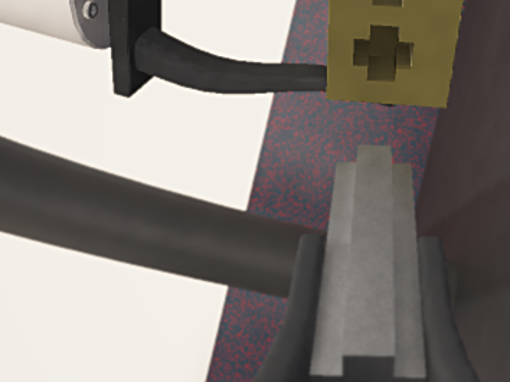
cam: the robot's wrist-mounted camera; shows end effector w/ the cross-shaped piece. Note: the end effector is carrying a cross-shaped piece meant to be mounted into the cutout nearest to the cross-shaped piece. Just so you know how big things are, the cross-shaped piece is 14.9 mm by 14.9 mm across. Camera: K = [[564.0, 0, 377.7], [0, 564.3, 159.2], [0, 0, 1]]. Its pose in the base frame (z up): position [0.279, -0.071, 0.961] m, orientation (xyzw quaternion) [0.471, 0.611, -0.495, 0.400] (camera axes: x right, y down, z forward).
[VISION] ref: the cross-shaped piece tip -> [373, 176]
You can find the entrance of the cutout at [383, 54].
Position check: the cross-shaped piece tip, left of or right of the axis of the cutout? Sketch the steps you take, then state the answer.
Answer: Leading end at [373, 176], cutout at [383, 54]
Gap along the axis ≈ 50.6 mm
Pushed straight in, it lands at [376, 69]
Its miss has a component of 6.0 px left
Scale that way ≈ 3.63 px/mm
Offset = 6.0 / 3.63 = 1.7 mm
So: Left

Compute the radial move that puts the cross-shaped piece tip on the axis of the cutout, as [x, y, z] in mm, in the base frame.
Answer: [-4.2, 2.6, -0.3]

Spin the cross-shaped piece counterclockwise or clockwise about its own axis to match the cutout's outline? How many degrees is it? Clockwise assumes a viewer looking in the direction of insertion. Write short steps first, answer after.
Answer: Across its leading end, its midline runs from [336, 175] to [410, 177]
Matched to the cutout, that would run from [336, 173] to [410, 178]
So it's rolled about 3° counterclockwise
So: Clockwise, 3 deg

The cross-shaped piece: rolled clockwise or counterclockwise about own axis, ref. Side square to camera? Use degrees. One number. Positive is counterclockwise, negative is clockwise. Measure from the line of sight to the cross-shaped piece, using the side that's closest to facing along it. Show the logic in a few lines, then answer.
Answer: Across its leading end, its midline runs from [336, 175] to [410, 177]
Square to the camera, that would run from [336, 175] to [410, 177]
So it's rolled about 0°
So: 0

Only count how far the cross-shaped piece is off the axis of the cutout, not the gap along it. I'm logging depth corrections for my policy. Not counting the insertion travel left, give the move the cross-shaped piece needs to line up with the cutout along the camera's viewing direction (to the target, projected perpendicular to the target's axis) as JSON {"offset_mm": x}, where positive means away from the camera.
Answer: {"offset_mm": -4.6}

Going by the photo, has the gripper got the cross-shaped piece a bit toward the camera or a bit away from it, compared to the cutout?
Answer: A bit away from the camera, 4.6 mm.

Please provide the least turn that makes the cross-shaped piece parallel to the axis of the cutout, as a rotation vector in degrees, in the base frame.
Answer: [0, 0, 0]

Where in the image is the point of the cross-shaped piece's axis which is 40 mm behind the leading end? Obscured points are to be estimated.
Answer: [369, 338]

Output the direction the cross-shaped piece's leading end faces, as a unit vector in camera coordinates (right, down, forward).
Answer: [0.01, -0.56, 0.83]

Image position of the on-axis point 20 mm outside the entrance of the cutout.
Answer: [382, 87]
